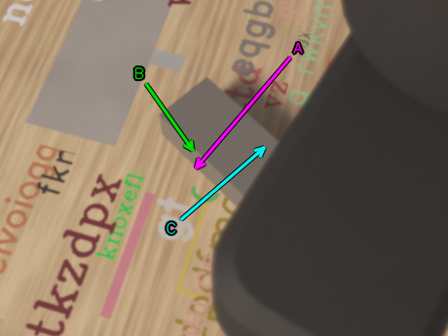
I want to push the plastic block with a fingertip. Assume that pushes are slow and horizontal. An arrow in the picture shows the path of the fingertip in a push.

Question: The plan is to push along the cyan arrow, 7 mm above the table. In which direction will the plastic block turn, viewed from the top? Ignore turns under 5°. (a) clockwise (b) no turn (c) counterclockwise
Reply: c
